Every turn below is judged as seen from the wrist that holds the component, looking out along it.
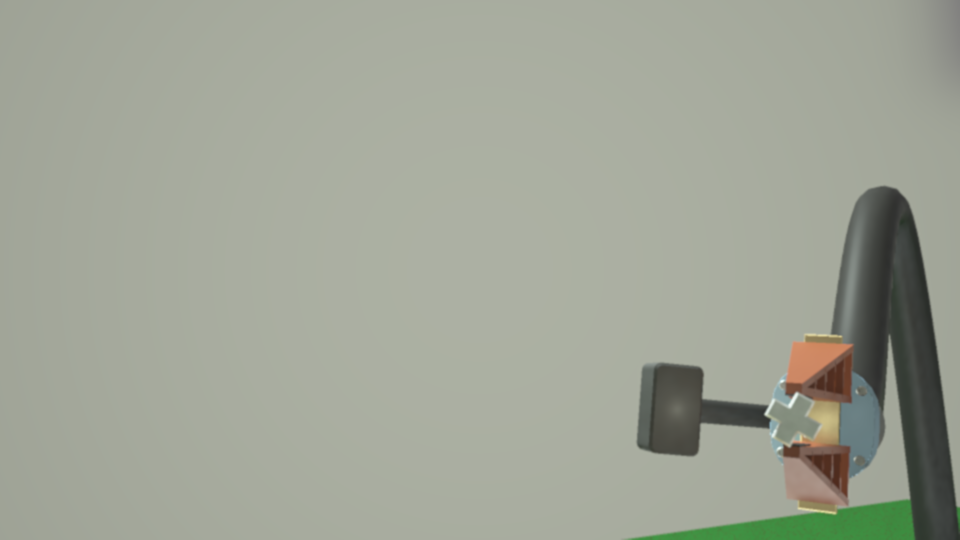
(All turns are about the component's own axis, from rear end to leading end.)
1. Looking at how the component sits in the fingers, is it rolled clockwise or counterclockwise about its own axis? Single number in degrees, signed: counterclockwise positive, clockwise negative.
25
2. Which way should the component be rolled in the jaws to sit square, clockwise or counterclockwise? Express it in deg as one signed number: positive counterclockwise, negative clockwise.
-25
